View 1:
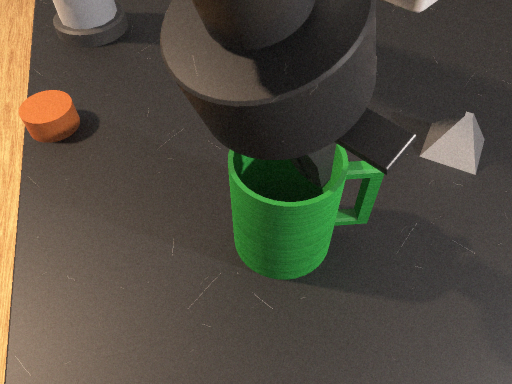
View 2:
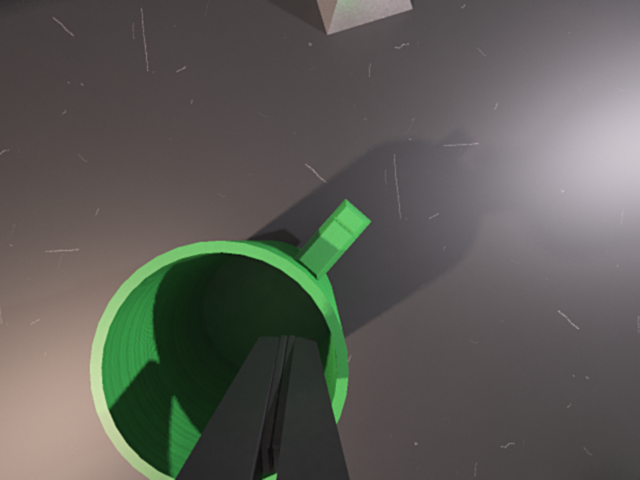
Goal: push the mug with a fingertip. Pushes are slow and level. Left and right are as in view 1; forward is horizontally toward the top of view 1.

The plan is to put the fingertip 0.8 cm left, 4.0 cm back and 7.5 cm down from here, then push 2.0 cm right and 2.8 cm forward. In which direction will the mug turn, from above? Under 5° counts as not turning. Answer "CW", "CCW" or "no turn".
CCW
